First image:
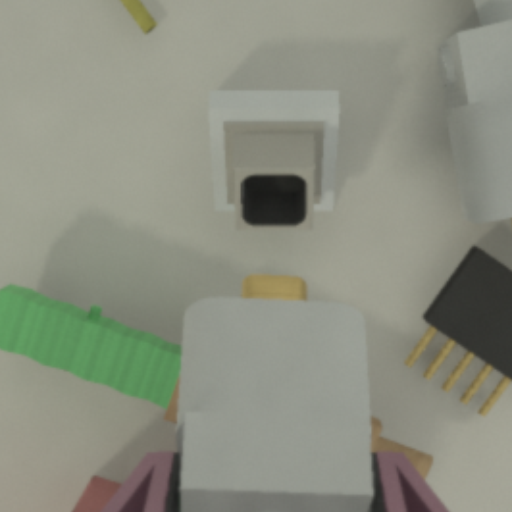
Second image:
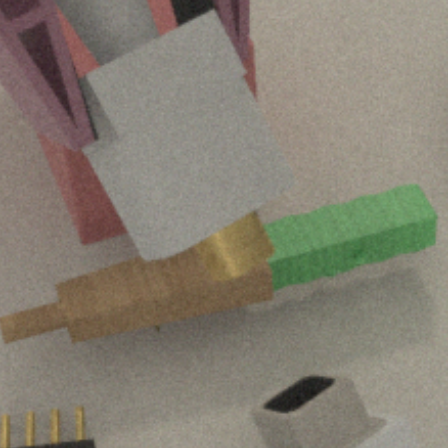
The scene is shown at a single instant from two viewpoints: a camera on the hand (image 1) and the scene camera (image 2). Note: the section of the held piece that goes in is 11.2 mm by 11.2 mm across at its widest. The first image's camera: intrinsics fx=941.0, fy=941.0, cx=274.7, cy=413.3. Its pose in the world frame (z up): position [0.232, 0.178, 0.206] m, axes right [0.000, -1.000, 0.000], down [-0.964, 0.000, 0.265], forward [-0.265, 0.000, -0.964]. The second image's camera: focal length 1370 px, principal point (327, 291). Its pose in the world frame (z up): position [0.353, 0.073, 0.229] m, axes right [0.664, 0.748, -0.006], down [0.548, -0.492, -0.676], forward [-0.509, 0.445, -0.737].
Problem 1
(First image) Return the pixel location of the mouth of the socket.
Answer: (273, 201)
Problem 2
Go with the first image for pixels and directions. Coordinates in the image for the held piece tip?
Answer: (273, 294)
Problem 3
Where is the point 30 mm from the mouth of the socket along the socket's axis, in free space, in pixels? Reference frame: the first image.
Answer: (273, 312)
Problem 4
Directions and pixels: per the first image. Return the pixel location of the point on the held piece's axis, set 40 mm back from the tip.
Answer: (271, 499)
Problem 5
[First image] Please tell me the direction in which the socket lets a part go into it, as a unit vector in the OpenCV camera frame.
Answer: [0.00, -0.80, 0.61]
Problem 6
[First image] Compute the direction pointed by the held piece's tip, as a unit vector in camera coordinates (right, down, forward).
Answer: [0.00, -0.85, 0.53]
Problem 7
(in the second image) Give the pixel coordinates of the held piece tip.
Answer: (245, 267)
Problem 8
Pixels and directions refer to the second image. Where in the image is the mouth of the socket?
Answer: (299, 393)
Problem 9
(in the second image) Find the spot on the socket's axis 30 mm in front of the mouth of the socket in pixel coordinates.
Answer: (233, 259)
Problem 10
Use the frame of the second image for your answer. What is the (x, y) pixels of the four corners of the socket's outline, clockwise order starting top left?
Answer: (260, 407), (306, 375), (338, 380), (291, 413)
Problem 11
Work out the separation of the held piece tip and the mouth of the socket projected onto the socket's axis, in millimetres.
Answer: 28.3 mm
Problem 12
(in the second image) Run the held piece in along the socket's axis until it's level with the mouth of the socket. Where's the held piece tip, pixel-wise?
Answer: (306, 394)
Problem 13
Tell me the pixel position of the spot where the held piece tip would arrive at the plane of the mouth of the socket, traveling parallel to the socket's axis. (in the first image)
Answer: (273, 189)
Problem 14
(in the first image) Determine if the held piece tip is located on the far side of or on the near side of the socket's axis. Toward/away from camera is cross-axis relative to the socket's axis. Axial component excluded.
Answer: near side
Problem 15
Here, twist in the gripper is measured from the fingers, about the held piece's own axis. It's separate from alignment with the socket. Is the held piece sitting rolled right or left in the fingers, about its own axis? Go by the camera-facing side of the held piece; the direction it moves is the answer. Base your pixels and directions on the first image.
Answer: right
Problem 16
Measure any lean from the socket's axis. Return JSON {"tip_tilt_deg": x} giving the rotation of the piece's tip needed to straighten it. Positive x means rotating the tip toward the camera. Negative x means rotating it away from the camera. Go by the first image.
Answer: {"tip_tilt_deg": -5}
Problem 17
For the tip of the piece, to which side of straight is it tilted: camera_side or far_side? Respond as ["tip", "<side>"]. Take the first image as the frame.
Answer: ["tip", "camera_side"]
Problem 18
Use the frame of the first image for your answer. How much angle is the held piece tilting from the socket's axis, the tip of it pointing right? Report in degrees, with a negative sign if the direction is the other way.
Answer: 0
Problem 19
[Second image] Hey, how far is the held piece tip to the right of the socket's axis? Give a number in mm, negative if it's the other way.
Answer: 1.3
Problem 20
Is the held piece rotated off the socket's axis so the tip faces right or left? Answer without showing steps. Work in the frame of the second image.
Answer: right
